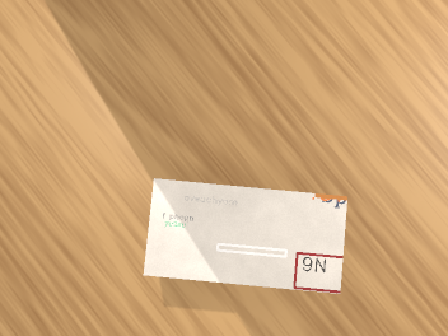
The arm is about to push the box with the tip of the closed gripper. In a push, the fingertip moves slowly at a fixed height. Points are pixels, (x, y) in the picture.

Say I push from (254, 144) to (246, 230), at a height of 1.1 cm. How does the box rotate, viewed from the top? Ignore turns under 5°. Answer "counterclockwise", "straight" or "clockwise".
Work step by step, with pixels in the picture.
In the picture, it goes mostly down.
The center of mass is at (246, 233).
The push's line passes through the center of mass.
Pushing down, through the center of mass, slides it with almost no turn.
Answer: straight
